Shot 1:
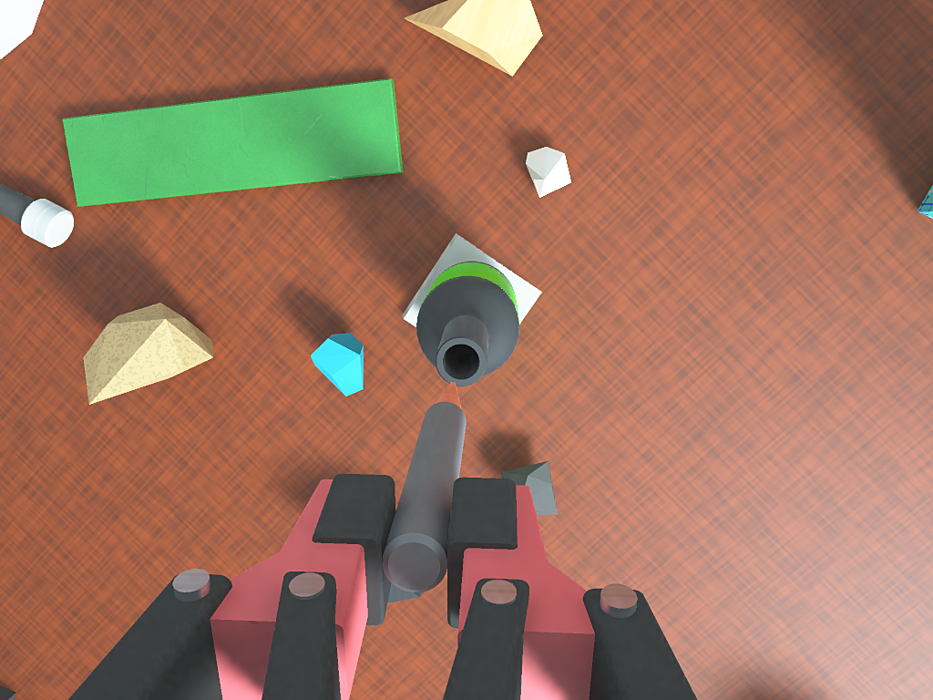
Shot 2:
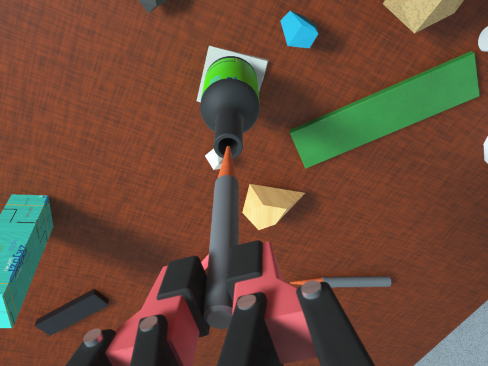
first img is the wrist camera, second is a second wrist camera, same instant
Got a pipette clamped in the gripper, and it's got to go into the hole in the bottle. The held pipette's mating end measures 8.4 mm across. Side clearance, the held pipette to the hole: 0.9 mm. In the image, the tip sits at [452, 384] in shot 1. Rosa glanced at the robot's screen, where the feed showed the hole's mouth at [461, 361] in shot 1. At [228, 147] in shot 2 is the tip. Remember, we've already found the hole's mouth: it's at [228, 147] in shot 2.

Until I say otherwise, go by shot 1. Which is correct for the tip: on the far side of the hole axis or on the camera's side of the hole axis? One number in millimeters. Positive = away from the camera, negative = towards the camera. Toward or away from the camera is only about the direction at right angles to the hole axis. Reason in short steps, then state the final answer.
Shot 1: tip at [452, 384], hole at [461, 361]
Shot 2: tip at [228, 147], hole at [228, 147]
Let g be the gap along the axis, d the offset away from shot 1's camera, and s the offset to the right in shot 1
s ≈ -0.9 mm
In shot 1 it looks 6.3 mm out along the axis: 0.25 g + 0.97 d + 0.01 s = 6.3
In shot 2 it looks 0.2 mm out along the axis: 0.49 g - 0.86 d + 0.16 s = 0.2
Solving: g = 8.3 mm, d = 4.4 mm
=> 4.4
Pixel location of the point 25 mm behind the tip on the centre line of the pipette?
[446, 414]
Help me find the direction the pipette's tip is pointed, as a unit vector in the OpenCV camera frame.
[0.05, -0.23, 0.97]
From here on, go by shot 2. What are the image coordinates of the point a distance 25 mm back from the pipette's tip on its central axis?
[227, 177]
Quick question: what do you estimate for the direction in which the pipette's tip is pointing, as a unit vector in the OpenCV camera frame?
[0.00, -0.55, 0.83]
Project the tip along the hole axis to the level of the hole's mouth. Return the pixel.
[228, 138]
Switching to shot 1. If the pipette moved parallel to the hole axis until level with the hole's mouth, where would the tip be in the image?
[454, 376]
